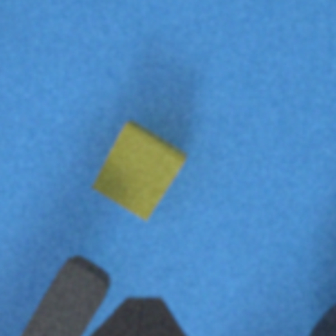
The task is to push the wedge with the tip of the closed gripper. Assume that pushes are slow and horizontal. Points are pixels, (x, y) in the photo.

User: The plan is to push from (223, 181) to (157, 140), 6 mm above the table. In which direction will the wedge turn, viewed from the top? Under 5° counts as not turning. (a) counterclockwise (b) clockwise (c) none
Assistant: a

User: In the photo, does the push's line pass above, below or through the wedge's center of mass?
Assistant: Above it

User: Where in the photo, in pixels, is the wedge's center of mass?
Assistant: (143, 163)

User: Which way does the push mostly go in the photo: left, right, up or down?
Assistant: left
